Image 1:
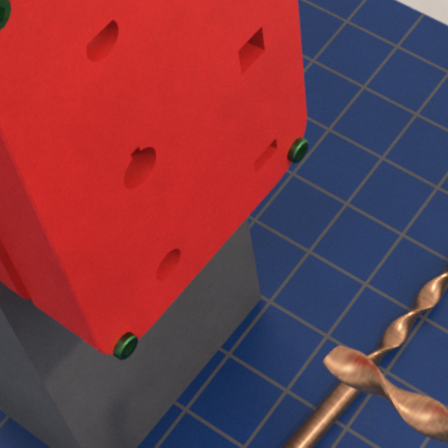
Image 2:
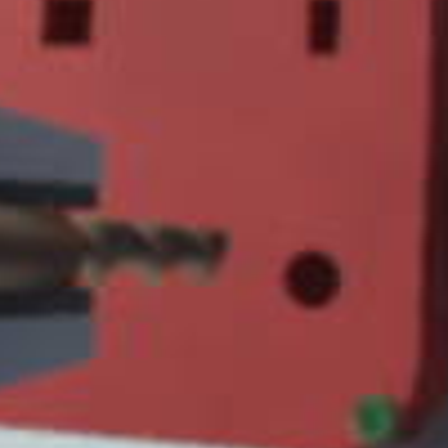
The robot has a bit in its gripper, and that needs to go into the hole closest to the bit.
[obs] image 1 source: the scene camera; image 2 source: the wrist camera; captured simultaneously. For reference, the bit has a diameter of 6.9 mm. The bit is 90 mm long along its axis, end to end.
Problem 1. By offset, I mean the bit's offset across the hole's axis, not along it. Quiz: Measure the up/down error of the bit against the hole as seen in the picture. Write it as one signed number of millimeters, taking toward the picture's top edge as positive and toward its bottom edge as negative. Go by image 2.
+2.4 mm
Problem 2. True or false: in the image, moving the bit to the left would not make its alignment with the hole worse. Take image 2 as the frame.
False
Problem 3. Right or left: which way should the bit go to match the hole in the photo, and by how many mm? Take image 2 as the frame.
Right, 1.9 mm
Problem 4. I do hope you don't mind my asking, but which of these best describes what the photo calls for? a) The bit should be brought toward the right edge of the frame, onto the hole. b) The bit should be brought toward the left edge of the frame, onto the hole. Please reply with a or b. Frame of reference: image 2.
a
